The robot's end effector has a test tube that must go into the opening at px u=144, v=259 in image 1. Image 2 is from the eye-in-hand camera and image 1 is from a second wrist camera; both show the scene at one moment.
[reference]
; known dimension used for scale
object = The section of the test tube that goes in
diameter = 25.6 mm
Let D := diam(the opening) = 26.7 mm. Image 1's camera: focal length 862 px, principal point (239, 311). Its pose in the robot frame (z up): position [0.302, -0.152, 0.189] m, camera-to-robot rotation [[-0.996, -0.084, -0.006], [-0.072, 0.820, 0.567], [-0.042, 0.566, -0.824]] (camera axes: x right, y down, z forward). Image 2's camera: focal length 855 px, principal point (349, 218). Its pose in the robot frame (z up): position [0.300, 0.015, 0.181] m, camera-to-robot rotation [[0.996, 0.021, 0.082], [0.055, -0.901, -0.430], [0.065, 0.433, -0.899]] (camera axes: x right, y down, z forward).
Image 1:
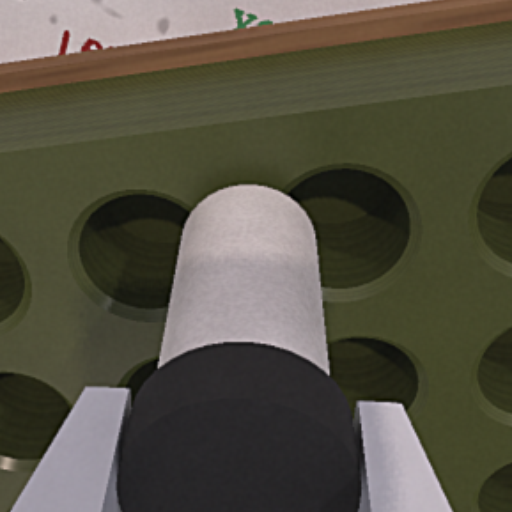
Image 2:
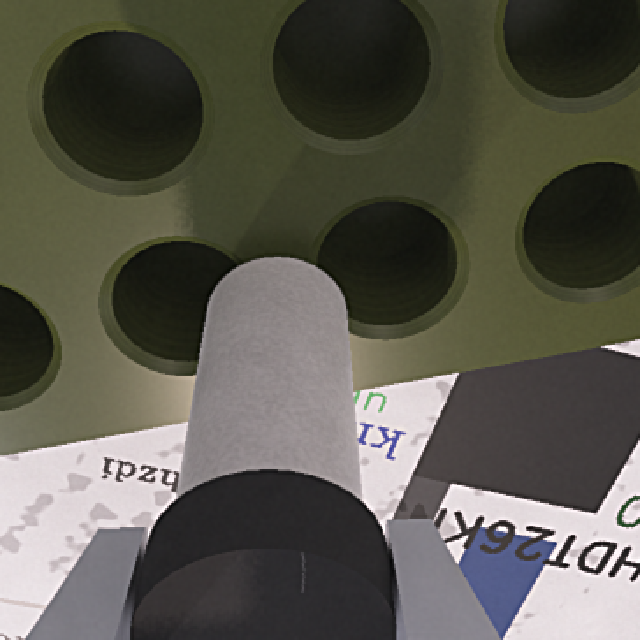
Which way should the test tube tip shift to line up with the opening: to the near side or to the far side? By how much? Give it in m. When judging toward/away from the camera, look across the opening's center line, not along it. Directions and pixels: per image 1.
Far side, 0.0094 m
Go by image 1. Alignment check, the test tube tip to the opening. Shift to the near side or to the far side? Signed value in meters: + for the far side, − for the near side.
0.0094
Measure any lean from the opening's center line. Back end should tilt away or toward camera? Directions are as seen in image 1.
away
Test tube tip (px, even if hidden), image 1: (248, 244)
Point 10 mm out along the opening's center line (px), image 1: (136, 286)
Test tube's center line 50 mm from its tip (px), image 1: (242, 409)
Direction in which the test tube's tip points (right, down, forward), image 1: [0.03, -0.53, 0.84]
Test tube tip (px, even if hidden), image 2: (277, 313)
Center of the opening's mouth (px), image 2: (388, 270)
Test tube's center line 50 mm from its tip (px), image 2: (269, 526)
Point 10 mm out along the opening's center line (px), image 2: (394, 298)
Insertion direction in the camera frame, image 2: [-0.06, -0.43, 0.90]
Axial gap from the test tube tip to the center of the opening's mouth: 0.0036 m
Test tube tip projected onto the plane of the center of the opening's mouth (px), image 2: (277, 303)
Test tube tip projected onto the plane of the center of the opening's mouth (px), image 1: (249, 235)
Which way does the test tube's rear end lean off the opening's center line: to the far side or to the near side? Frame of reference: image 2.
Far side
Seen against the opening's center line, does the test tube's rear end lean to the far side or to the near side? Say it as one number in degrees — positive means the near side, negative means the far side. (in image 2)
-2
